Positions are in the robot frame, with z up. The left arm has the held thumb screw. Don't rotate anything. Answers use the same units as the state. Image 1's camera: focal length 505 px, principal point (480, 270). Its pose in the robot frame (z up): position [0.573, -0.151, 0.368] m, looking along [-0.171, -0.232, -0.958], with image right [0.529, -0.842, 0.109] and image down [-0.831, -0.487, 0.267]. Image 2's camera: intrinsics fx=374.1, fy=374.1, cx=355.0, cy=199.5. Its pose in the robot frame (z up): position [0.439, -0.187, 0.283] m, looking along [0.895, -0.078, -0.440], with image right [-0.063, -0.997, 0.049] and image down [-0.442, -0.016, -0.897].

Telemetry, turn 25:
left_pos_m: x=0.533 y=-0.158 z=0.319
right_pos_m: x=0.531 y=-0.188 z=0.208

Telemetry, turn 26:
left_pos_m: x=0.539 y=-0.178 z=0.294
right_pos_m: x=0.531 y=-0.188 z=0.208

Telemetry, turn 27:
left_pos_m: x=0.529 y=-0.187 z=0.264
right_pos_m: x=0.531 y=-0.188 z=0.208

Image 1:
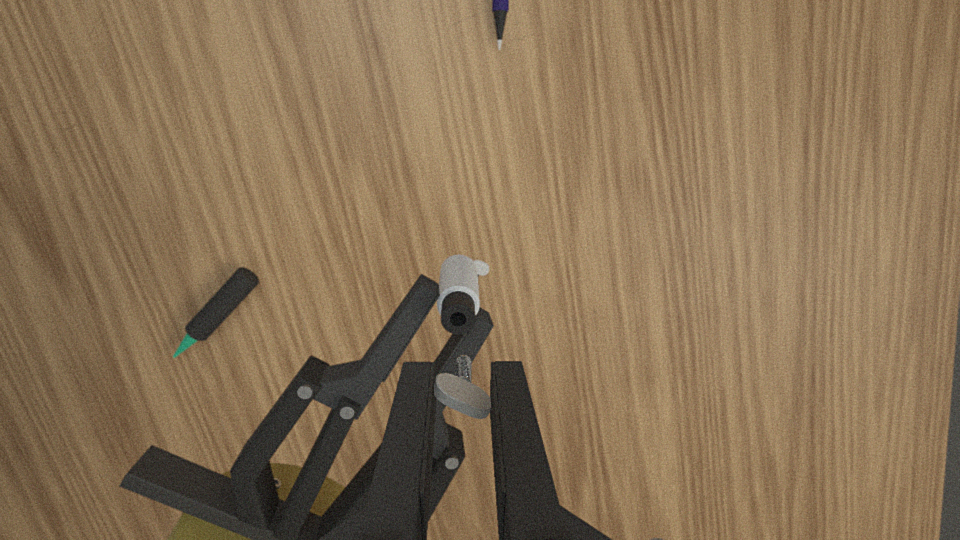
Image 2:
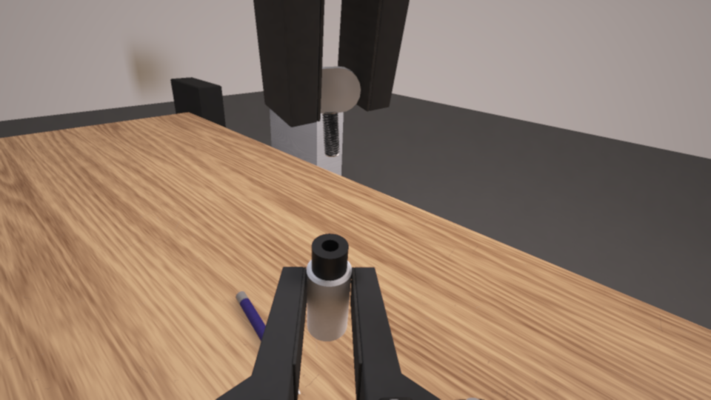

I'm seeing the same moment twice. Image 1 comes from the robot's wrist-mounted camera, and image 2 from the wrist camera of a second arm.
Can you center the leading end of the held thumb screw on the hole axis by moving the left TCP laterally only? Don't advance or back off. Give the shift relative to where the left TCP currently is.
x=-0.004 y=0.000 z=-0.001

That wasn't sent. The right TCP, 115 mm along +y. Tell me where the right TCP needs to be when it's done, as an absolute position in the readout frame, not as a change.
x=0.531 y=-0.073 z=0.208
